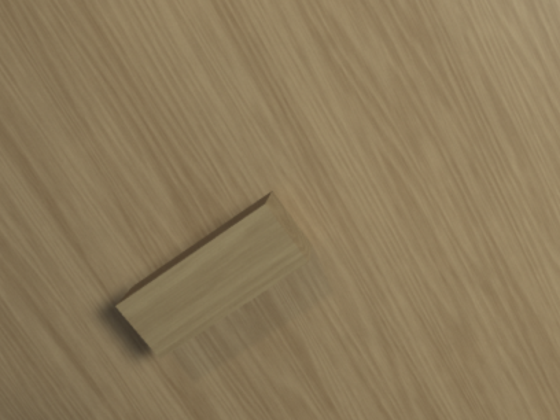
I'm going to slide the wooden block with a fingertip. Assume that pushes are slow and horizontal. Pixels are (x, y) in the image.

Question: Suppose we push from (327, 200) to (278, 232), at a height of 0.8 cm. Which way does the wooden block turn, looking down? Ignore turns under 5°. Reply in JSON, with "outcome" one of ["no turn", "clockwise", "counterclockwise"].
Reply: {"outcome": "no turn"}
